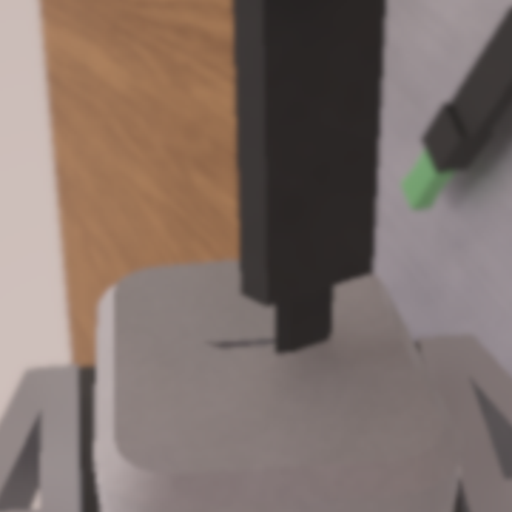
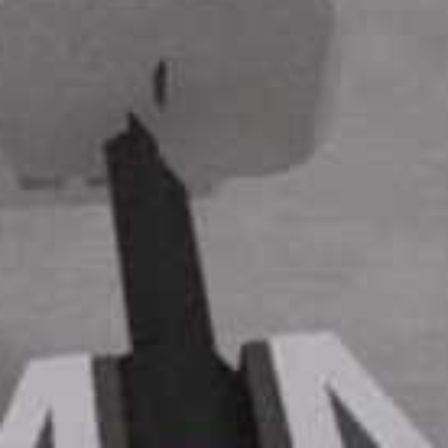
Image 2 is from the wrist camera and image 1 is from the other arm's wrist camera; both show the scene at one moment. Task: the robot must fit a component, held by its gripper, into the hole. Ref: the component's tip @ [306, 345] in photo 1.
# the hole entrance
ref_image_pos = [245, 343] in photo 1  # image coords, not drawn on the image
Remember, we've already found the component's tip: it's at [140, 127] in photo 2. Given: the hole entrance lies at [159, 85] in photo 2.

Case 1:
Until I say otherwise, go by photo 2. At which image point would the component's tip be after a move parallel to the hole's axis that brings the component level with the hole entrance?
[140, 123]
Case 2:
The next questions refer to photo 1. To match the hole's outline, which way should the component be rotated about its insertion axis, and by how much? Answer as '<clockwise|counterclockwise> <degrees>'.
clockwise 29.0
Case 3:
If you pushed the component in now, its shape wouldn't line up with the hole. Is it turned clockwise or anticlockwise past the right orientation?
It's turned anticlockwise past it.
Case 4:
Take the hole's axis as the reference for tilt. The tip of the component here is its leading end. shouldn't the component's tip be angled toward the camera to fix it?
no
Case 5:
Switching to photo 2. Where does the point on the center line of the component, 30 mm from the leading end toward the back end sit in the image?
[178, 369]
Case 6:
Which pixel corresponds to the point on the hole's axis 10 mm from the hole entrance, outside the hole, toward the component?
[157, 159]
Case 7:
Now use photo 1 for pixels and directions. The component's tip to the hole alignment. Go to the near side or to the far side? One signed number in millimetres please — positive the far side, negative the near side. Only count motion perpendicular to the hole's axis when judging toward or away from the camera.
1.1
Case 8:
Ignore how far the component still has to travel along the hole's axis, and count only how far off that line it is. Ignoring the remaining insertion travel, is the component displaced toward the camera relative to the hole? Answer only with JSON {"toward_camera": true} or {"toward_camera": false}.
{"toward_camera": true}
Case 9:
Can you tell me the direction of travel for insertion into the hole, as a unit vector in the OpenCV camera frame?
[0.11, 0.80, 0.59]
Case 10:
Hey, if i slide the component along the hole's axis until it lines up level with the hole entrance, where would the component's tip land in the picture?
[306, 350]
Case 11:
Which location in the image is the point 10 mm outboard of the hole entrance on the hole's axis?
[245, 238]
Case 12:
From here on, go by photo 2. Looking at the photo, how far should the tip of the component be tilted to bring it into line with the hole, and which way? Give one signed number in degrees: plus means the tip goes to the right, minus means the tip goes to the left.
8.2°
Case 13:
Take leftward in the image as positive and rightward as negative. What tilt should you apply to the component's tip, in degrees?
-8.2°
